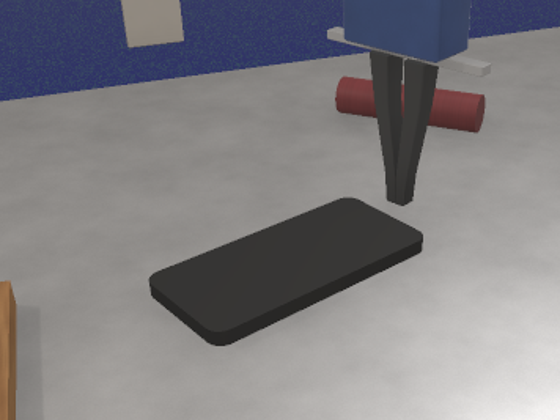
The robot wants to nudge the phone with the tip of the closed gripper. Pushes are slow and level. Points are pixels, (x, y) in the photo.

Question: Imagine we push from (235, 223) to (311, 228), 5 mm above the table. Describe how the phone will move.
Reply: It slides, and turns clockwise by about 15° (seen from above).

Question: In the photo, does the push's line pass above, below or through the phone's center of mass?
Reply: Above it

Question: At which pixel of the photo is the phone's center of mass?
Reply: (291, 262)

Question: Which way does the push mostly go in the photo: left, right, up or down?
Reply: right
